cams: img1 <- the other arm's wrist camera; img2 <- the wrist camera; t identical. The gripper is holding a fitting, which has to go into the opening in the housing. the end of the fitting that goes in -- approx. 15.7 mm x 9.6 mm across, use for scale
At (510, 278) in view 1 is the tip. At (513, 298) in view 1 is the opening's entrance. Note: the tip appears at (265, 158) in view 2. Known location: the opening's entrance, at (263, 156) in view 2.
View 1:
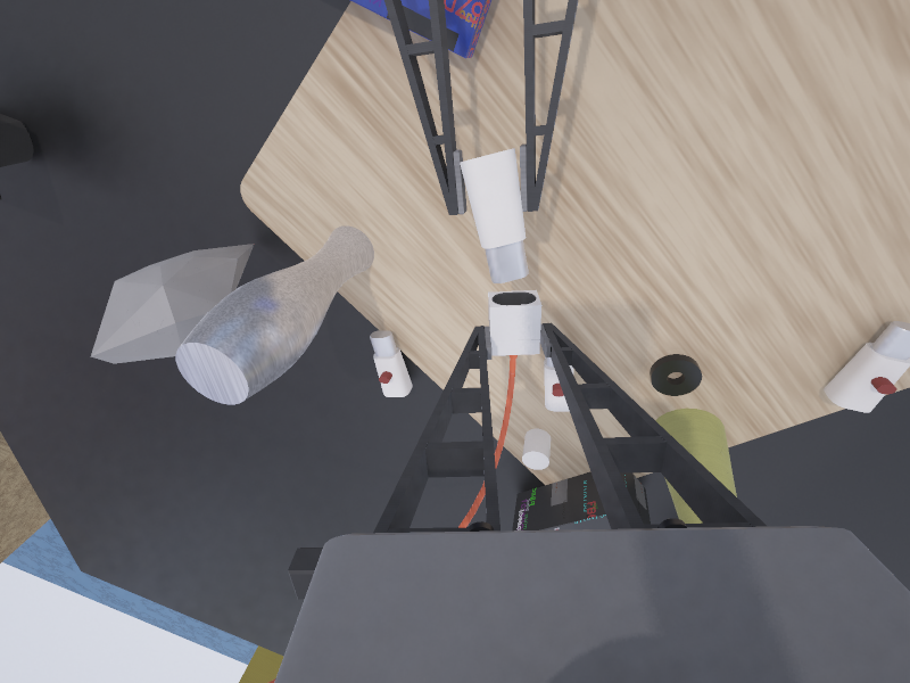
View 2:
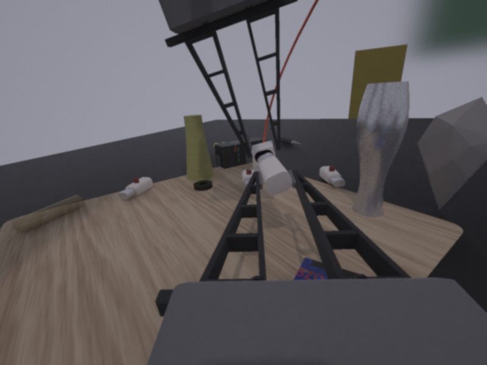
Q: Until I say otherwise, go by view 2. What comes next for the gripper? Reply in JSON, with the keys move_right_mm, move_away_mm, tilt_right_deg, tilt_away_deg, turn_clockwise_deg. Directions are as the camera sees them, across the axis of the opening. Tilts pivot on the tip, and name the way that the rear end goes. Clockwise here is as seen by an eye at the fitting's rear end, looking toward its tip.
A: {"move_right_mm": -1.5, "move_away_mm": 1.0, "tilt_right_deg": -12, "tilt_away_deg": -5, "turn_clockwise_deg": 9}
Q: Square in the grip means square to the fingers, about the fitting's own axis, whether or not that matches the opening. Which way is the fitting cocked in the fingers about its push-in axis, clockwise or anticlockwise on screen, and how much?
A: anticlockwise, 21°
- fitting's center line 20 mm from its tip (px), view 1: (500, 229)
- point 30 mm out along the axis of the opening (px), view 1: (514, 228)
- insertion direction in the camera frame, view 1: [0.06, 0.86, 0.51]
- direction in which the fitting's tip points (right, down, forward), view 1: [0.23, 0.90, 0.38]
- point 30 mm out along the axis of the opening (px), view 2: (264, 167)
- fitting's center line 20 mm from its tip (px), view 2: (270, 167)
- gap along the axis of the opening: 9.7 mm
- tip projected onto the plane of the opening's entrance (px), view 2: (265, 155)
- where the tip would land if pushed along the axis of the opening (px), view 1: (510, 299)
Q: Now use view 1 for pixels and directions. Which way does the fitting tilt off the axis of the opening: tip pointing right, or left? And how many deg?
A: 11° right
